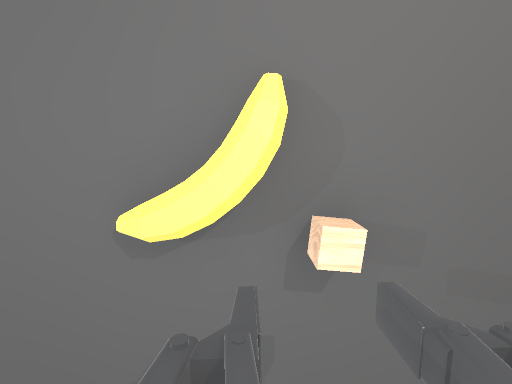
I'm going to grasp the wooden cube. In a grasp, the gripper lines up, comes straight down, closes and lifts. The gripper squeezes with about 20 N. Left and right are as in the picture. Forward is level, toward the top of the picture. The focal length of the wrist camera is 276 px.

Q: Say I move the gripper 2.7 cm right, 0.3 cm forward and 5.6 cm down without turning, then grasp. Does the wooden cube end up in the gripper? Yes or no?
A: Yes

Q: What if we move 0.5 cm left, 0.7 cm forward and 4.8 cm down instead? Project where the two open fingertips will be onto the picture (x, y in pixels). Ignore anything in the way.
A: (245, 245) and (328, 243)

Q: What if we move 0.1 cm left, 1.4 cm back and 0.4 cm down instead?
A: (255, 331) and (367, 327)

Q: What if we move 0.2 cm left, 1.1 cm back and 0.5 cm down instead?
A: (252, 323) and (363, 320)

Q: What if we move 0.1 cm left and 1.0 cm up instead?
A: (254, 322) and (385, 317)

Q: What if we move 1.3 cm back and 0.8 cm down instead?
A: (256, 326) and (365, 322)

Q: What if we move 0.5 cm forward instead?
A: (257, 294) and (377, 290)
